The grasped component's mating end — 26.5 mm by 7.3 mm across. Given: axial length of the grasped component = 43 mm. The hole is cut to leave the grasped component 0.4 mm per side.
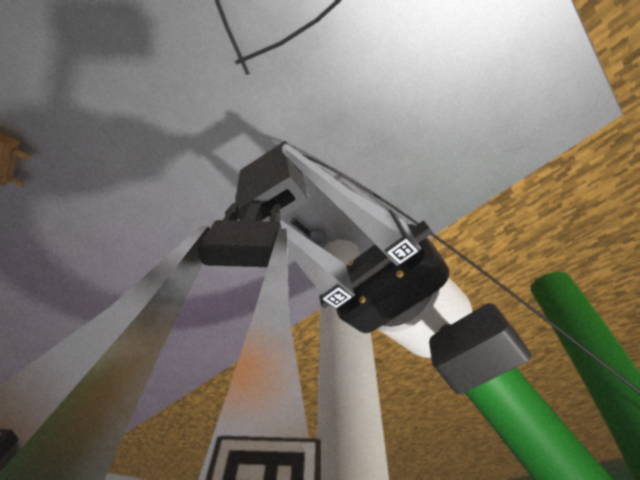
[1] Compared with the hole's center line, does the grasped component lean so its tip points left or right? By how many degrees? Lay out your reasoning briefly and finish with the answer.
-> Tip at [256, 210]
30 mm back along its center line: [243, 240]
If it were straight, that would be at [254, 246]
The difference has a component of 11.0 px left
At about 2.37 px/mm, that's 11.0 / 2.37 = 4.6 mm
Its rear end leans asin(4.6 / 30) = 9° that way, so its tip points right
So: Right, 9°
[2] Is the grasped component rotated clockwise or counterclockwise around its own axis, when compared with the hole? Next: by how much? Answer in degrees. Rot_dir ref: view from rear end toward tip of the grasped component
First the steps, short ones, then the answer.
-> Across its tip, its midline runs from [233, 209] to [280, 210]
Matched to the hole, that would run from [238, 220] to [275, 198]
So it's rolled about 33° clockwise
So: Clockwise, 33°
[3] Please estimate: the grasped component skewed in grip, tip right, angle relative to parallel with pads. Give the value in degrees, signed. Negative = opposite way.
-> 0
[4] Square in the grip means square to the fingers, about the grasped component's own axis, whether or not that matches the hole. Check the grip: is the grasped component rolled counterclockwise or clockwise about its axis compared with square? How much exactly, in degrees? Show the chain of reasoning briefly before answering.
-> Across its tip, its midline runs from [233, 209] to [280, 210]
Square in the fingers, that would run from [233, 209] to [280, 210]
So it's rolled about 0°
So: 0°
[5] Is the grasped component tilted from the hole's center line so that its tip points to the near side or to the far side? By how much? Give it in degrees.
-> Far side, 5°
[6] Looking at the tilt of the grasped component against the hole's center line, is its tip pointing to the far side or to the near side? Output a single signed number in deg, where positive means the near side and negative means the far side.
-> -5
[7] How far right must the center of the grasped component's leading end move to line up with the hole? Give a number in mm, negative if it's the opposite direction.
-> 7.2
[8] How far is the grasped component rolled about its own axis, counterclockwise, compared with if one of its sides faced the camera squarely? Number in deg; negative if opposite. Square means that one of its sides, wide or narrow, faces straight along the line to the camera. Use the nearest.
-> 24
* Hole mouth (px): [270, 207]
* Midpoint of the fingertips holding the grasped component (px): [245, 235]
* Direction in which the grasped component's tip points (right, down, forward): [0.02, -0.52, 0.85]
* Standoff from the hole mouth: 5.3 mm
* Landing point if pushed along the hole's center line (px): [256, 204]
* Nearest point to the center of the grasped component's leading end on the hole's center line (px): [270, 212]
